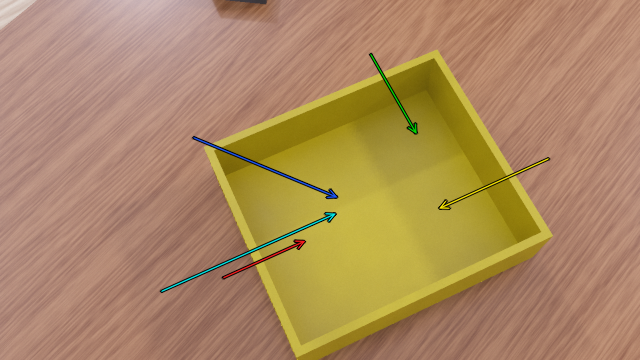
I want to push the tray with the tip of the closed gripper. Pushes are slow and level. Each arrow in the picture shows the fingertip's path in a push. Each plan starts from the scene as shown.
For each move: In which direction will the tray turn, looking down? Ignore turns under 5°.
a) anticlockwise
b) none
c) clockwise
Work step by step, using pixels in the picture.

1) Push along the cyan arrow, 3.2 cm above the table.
Center of mass: (370, 207)
Path: (161, 291) to (334, 214)
Looking along the push, its line passes 0.2 cm right of the center of mass.
That leaves almost no lever to turn it.
Answer: b

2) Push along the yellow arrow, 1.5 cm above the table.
Center of mass: (370, 207)
Path: (548, 158) to (440, 207)
Looking along the push, its line passes 1.7 cm left of the center of mass.
Pushing on the left turns it clockwise.
Answer: c

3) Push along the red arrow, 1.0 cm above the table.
Center of mass: (370, 207)
Path: (223, 277) to (304, 241)
Looking along the push, its line passes 0.1 cm right of the center of mass.
That leaves almost no lever to turn it.
Answer: b
